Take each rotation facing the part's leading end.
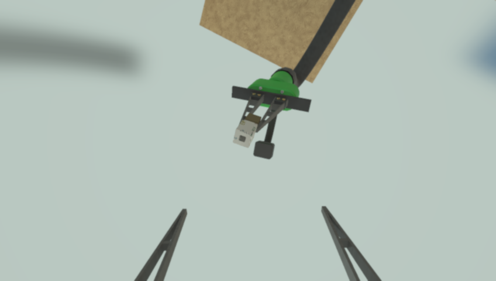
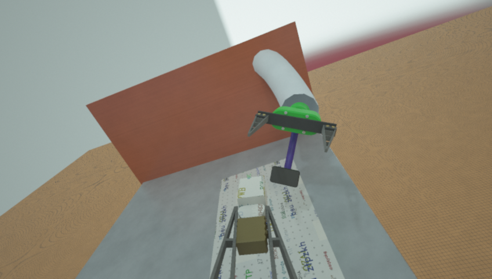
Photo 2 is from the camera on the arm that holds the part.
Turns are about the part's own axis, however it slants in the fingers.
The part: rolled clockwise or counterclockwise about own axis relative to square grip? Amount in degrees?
Clockwise, 9°
